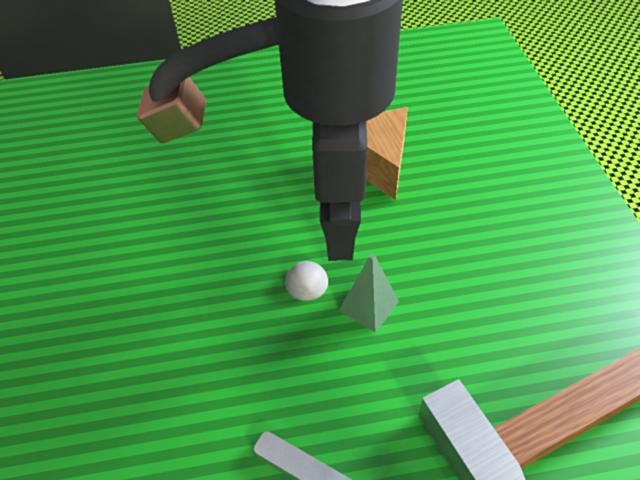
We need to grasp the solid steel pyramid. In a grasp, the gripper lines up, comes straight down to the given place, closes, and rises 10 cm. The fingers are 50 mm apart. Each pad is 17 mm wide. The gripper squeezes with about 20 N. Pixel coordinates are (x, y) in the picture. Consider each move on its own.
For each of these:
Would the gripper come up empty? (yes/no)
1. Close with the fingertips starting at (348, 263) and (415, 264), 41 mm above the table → yes
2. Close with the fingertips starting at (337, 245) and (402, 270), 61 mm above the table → no
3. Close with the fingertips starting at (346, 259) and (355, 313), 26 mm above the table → yes
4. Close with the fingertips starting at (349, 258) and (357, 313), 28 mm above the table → yes
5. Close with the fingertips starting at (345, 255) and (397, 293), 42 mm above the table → no
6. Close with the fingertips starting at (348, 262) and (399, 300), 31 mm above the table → no
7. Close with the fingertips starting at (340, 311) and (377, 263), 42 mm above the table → no
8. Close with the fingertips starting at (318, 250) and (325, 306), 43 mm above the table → yes
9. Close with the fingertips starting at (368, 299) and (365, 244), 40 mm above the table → no
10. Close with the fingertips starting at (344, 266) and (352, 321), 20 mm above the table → yes
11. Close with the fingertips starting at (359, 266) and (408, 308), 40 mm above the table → no
